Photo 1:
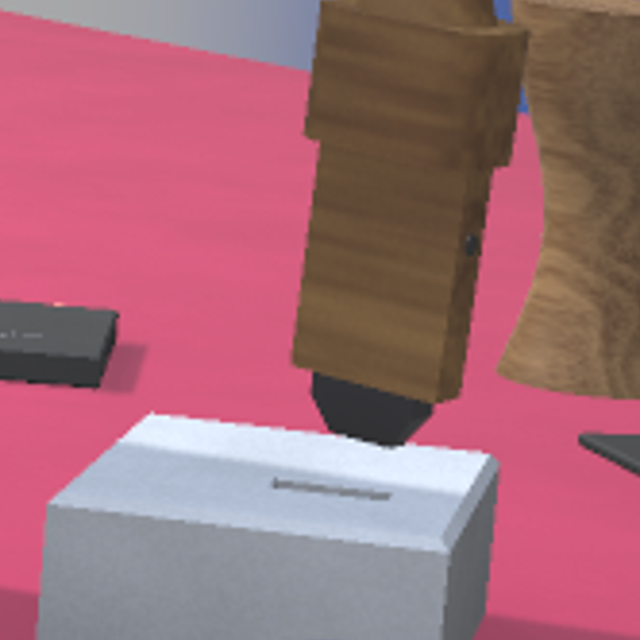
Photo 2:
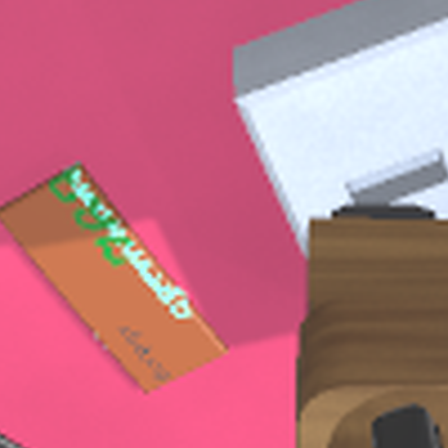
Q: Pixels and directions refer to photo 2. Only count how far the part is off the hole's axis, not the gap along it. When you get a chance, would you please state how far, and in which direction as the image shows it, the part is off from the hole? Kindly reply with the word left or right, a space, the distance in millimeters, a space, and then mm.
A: left 4 mm
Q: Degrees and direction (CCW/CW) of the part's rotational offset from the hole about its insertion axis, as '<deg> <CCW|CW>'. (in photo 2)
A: 22 CW
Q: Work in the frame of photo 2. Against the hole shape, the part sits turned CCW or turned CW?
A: CW
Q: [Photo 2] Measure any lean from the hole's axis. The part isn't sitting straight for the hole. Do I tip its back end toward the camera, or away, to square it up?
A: Away
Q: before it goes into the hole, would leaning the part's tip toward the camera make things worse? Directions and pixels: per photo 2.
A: no
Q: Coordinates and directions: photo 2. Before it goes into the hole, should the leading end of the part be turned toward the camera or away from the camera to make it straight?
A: toward
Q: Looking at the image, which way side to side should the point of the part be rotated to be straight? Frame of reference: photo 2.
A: Left
